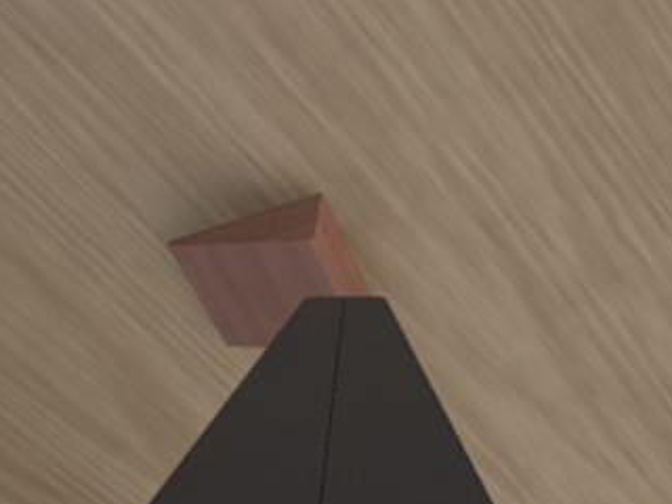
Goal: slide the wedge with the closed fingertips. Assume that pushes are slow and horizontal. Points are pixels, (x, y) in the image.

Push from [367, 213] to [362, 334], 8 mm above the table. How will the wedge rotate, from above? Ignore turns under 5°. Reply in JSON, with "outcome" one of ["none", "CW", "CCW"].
{"outcome": "CW"}

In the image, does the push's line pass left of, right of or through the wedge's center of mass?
Right of it

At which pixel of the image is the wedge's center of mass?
[289, 280]
